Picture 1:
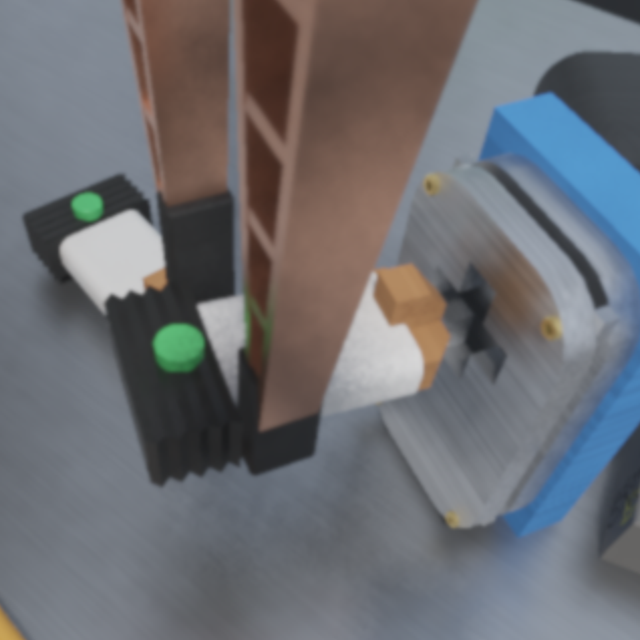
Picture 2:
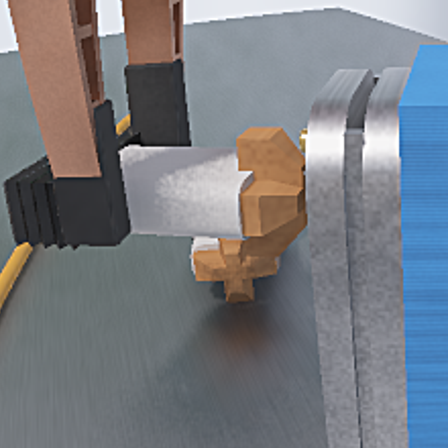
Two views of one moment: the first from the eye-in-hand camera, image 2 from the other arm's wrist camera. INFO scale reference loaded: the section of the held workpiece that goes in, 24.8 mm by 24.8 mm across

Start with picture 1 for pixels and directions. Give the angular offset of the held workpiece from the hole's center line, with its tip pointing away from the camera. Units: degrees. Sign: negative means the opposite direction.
-2
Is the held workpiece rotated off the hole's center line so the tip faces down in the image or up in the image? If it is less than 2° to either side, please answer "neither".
down
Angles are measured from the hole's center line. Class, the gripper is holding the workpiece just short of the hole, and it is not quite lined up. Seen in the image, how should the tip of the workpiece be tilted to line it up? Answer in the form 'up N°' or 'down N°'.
up 4°
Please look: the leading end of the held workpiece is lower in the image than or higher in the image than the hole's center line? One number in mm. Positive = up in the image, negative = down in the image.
2.6
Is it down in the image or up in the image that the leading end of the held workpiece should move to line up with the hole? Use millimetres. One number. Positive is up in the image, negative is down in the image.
-2.6
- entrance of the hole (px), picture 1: (464, 324)
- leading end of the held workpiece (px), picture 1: (433, 320)
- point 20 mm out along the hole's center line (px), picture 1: (373, 352)
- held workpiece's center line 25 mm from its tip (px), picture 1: (313, 347)
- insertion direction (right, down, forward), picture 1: [0.93, -0.31, 0.21]
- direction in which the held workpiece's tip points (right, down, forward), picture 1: [0.95, -0.24, 0.19]
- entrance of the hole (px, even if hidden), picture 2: (333, 203)
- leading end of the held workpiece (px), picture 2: (306, 194)
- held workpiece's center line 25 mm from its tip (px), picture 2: (190, 189)
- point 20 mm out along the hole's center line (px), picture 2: (235, 203)
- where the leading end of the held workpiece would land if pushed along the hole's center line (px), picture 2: (335, 194)
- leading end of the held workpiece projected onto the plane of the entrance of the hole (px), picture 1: (459, 311)
